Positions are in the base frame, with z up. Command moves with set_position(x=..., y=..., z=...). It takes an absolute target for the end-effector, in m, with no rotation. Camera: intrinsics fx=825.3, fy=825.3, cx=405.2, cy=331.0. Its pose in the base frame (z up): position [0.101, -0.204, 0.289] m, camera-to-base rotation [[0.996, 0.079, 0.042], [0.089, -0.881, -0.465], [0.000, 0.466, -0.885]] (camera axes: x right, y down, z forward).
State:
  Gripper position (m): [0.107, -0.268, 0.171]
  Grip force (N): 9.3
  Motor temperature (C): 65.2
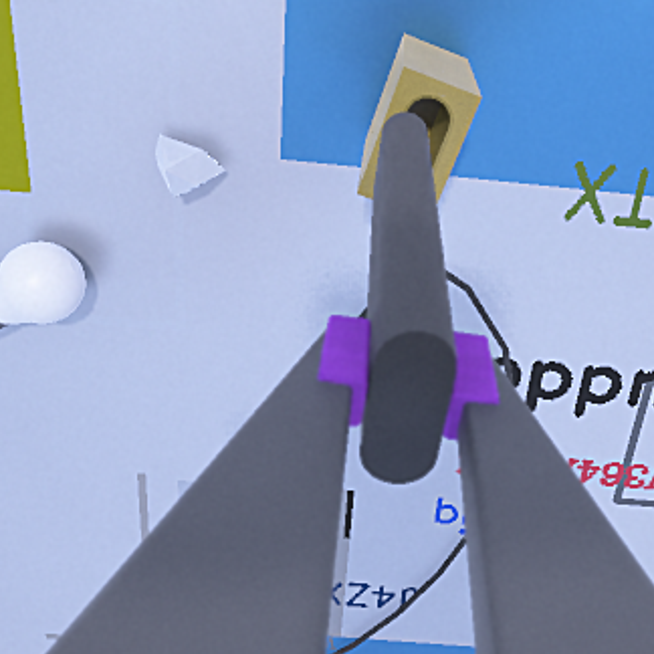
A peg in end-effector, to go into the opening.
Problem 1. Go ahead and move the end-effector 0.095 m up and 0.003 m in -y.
set_position(x=0.107, y=-0.271, z=0.266)
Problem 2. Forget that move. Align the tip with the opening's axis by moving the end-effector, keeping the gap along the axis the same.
set_position(x=0.112, y=-0.269, z=0.171)
